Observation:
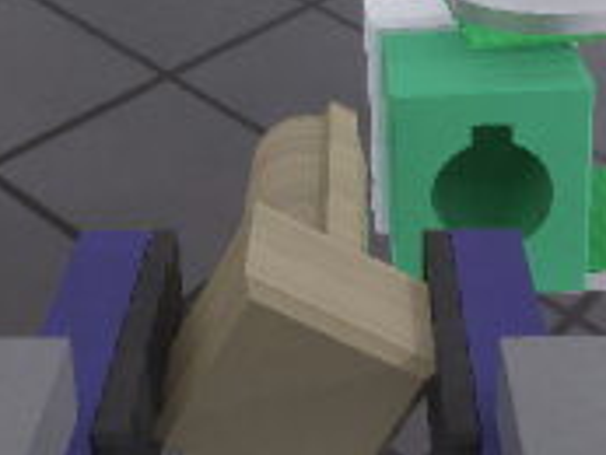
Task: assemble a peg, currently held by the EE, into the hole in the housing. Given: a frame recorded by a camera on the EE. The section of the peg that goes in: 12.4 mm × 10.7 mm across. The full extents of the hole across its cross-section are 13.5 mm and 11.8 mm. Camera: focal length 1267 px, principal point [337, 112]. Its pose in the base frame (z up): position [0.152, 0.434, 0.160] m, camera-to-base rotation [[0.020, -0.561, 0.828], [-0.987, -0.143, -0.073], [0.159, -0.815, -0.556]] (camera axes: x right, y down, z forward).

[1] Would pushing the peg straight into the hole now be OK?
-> No. Twist the peg 31 degrees anticlockwise, as seen from its back end. Move the peg 17.0 mm to the right and 5.7 mm further from the camera. Then slide it straight in.

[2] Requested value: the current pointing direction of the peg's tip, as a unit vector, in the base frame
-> [0.98, -0.02, -0.20]

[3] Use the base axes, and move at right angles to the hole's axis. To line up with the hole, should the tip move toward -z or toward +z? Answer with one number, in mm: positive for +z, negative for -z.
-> -0.4

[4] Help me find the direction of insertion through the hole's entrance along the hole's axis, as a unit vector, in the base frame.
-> [0.98, 0.00, -0.19]

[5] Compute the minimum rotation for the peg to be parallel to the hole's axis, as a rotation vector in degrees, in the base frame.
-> [0, 0, 1]
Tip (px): [309, 167]
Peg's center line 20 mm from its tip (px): [302, 273]

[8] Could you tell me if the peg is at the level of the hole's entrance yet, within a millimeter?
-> Yes
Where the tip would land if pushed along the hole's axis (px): [309, 166]
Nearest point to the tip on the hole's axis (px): [492, 197]
